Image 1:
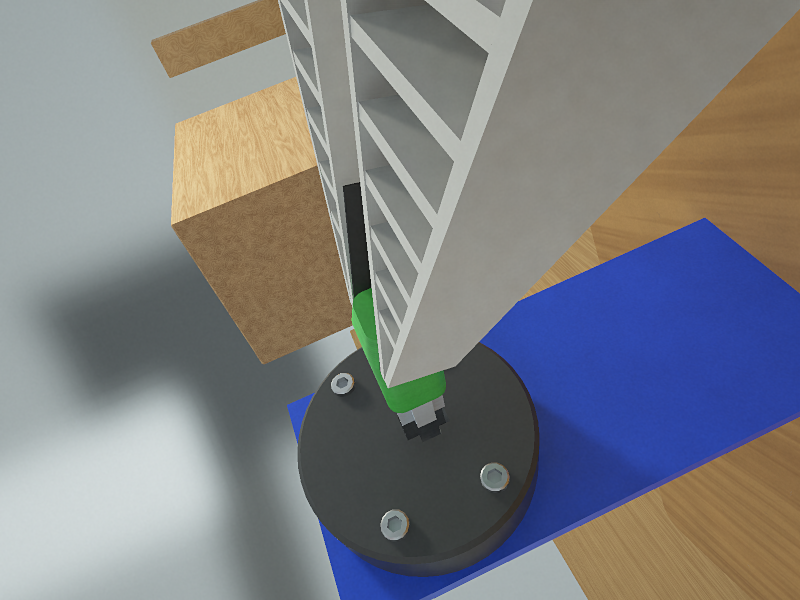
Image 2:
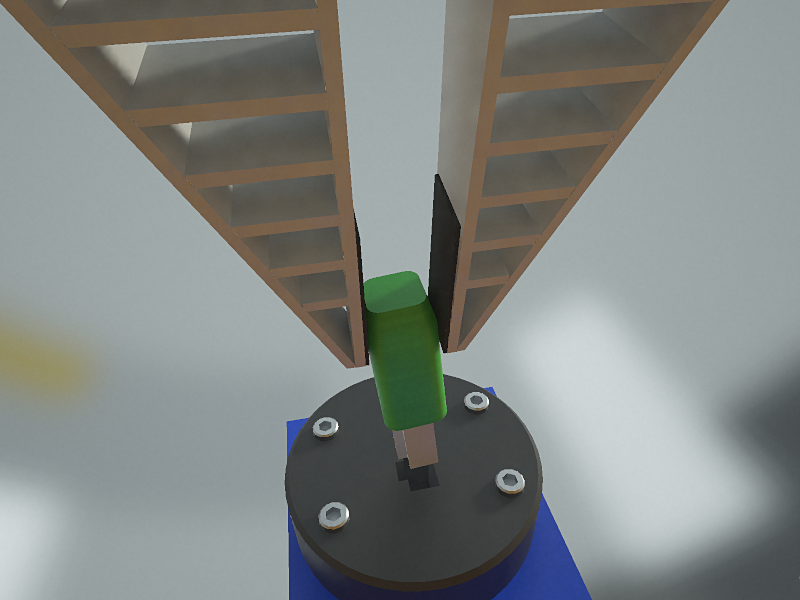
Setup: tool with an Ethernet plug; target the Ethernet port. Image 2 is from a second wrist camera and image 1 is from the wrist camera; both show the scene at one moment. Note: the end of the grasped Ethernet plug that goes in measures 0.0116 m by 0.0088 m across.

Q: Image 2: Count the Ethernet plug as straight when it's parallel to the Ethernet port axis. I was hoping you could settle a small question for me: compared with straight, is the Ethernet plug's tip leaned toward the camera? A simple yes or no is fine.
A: No
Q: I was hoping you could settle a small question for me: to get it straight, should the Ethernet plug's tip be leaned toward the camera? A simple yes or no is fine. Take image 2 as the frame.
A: Yes
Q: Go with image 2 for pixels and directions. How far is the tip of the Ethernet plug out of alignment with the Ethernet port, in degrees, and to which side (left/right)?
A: 5 degrees, right
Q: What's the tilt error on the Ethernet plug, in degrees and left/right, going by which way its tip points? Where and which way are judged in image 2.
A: 5° right
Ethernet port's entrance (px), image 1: (423, 419)
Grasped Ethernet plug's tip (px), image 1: (418, 405)
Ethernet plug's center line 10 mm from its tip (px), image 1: (413, 389)
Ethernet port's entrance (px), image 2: (419, 467)
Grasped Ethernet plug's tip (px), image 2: (419, 446)
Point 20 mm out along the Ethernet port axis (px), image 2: (418, 412)
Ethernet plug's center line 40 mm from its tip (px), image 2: (397, 316)
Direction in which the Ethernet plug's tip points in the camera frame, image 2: [0.13, 0.79, 0.60]
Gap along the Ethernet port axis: 8 mm
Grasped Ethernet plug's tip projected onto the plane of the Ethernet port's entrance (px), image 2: (419, 467)
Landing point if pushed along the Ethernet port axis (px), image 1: (423, 419)
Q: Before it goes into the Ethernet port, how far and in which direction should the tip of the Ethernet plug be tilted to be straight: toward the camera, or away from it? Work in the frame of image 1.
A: 5° toward the camera
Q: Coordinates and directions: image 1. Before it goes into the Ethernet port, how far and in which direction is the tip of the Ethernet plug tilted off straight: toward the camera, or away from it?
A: 5° away from the camera
